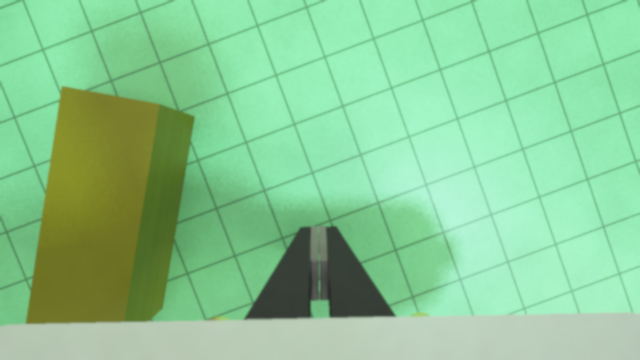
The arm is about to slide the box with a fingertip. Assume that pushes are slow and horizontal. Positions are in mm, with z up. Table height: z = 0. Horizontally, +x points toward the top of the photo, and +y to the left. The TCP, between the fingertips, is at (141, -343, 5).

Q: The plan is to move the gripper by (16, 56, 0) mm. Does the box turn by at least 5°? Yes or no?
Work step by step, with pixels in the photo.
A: The push goes from (318, 243) to (142, 193).
In the photo, it goes mostly left.
The center of mass is at (119, 212). Projected to the push's height, it's at (133, 208).
The push's line passes above the center of mass.
Pushing left, above the center of mass, turns it counterclockwise.
Answer: Yes

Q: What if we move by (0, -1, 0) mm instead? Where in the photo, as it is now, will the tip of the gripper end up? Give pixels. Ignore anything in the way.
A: (322, 243)
